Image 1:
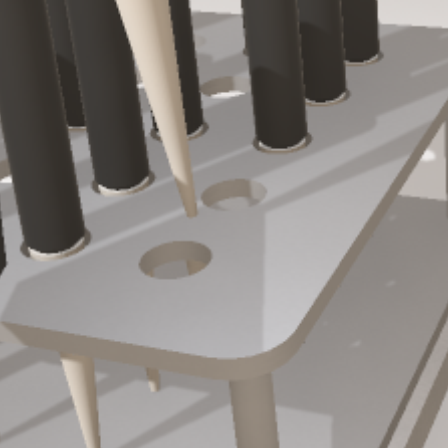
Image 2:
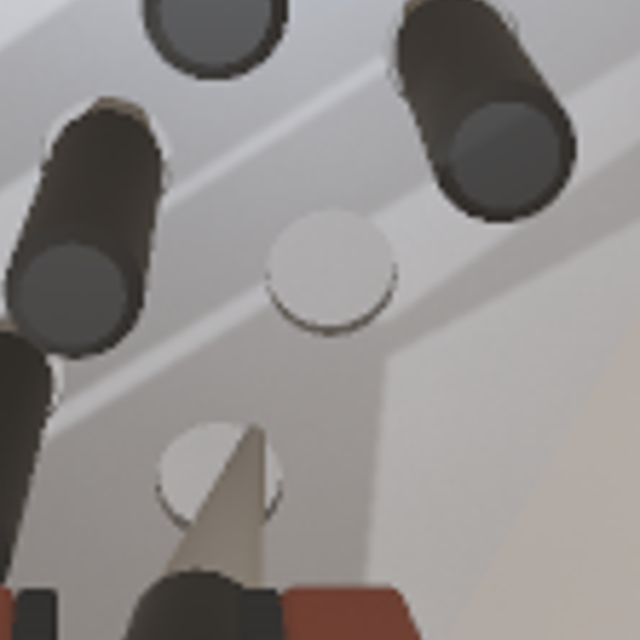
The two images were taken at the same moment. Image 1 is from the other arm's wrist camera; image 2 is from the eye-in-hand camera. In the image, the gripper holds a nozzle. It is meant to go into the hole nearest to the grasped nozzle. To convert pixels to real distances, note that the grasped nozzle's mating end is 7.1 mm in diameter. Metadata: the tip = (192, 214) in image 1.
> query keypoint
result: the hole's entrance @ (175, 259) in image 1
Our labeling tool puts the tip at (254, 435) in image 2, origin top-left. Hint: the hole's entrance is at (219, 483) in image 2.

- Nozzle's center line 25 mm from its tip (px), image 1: (150, 35)
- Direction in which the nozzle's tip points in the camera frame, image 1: [0.14, 0.90, 0.41]
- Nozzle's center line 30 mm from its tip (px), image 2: (212, 585)
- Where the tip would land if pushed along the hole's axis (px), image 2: (254, 421)
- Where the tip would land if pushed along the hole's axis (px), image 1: (195, 238)
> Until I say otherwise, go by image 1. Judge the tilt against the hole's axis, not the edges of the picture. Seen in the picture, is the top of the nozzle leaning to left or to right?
left
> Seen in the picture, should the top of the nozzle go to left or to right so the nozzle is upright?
right
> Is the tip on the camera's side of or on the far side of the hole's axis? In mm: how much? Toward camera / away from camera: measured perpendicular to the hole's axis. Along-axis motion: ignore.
Far side, 4.5 mm
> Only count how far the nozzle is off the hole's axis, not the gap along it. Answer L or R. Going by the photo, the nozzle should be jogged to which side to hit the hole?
L
